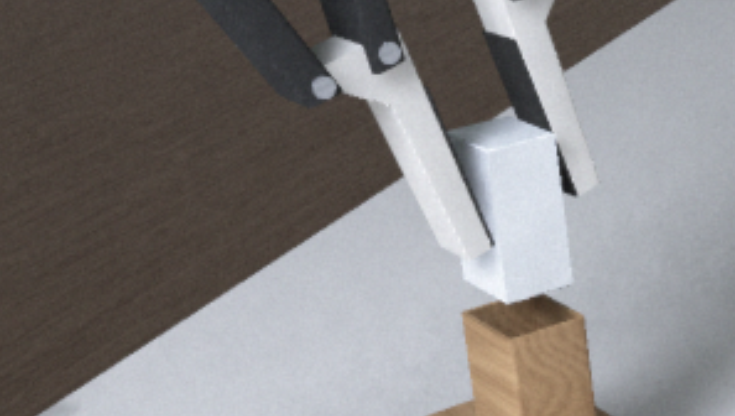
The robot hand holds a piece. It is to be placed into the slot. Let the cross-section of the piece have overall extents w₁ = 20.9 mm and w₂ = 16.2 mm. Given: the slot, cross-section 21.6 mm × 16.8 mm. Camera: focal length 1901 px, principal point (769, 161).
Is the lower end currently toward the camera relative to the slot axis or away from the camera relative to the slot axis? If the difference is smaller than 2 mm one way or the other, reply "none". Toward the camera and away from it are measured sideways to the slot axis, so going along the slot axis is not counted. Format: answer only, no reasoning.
none
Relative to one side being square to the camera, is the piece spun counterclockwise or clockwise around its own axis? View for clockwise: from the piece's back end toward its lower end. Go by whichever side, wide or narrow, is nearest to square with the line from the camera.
Counterclockwise
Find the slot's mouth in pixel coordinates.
(522, 314)
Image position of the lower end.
(518, 282)
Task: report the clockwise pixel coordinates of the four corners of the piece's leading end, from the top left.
(464, 280), (528, 261), (573, 285), (507, 305)
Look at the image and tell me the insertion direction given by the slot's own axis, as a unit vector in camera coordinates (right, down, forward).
[0.08, 0.95, 0.30]
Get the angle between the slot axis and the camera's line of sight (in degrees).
68.6 degrees
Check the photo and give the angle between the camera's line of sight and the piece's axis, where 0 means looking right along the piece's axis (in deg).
69.6 degrees
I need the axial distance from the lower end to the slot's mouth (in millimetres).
7.6 mm
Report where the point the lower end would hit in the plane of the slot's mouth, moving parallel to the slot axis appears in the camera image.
(522, 314)
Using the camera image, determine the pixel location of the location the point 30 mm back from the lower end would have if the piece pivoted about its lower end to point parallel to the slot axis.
(501, 154)
